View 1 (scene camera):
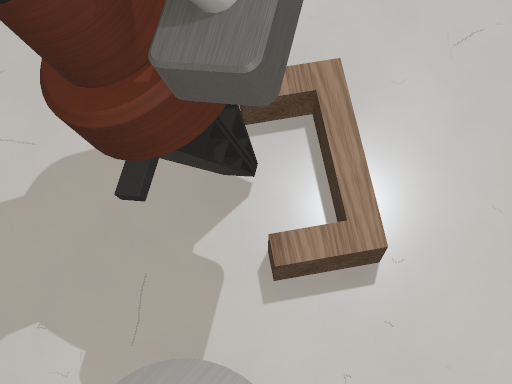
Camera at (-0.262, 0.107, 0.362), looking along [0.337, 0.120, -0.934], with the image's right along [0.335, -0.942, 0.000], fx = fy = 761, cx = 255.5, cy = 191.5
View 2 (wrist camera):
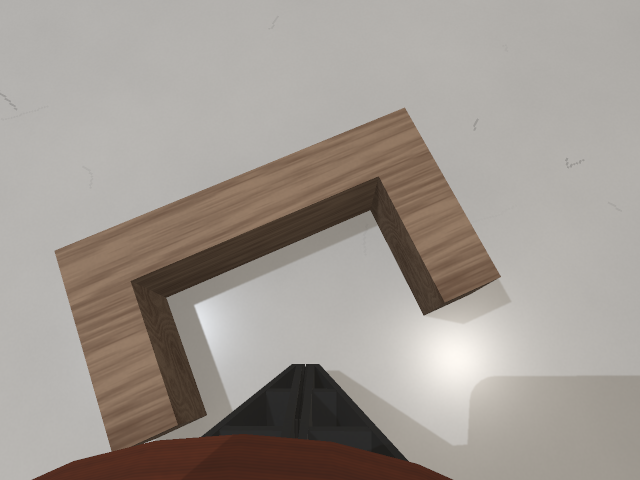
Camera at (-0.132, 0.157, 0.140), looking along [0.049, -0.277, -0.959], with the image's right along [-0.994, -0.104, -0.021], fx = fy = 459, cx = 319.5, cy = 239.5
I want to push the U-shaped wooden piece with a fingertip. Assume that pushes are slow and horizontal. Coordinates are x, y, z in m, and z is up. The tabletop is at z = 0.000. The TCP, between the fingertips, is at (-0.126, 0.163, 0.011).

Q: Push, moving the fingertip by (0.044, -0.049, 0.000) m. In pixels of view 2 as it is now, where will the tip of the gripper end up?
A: (179, 210)

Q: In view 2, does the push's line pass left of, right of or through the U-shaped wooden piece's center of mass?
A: Left of it

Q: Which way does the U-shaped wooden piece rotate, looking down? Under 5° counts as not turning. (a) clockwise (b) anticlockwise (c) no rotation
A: a
